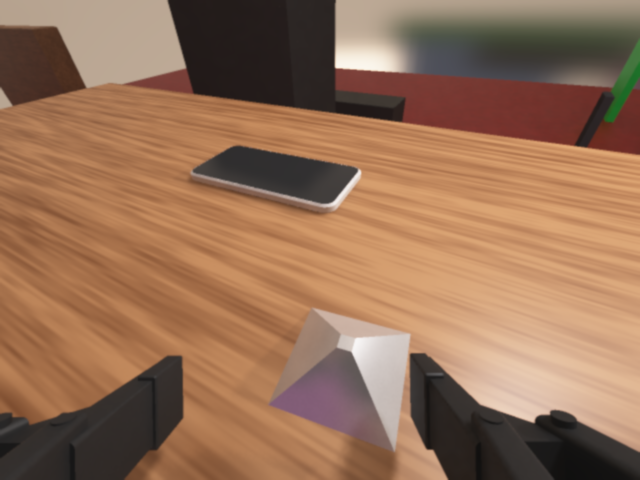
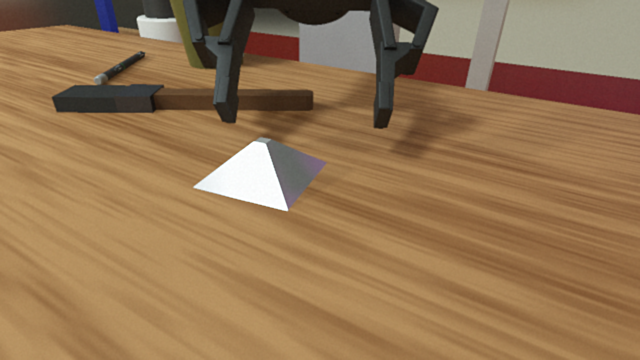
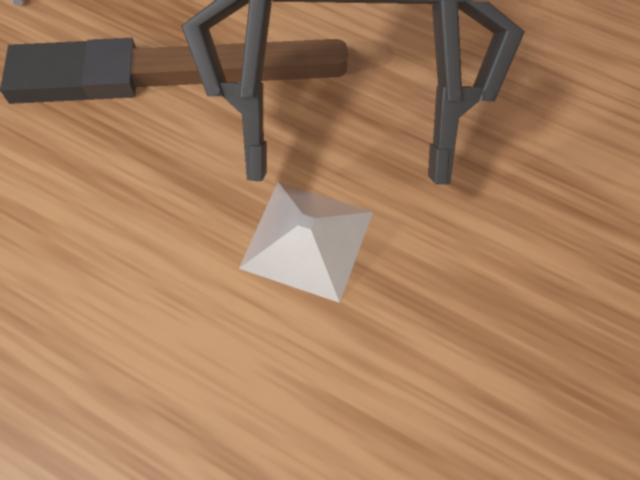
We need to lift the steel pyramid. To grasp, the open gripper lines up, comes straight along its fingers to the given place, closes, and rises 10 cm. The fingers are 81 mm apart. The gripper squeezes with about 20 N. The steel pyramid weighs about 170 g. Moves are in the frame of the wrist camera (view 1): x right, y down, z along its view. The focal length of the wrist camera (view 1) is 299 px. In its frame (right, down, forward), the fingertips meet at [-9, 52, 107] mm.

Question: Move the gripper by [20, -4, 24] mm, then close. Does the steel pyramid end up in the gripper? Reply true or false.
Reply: false

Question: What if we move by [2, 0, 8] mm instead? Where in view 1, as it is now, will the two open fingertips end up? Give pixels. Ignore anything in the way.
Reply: [197, 377] and [409, 375]

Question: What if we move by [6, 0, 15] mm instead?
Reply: [214, 368] and [412, 366]

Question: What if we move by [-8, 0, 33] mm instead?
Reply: [198, 352] and [371, 350]
